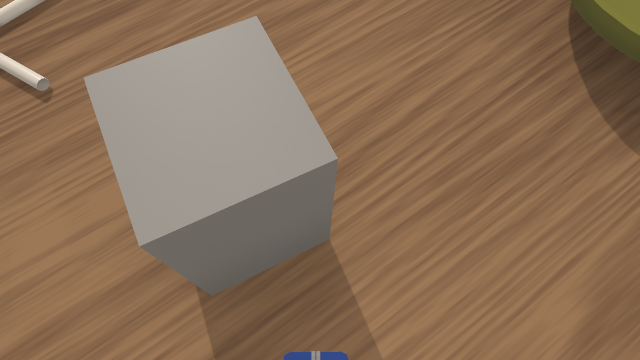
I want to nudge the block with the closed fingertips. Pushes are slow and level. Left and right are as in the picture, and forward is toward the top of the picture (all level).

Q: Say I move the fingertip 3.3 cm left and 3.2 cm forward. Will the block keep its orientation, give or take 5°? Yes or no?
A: No
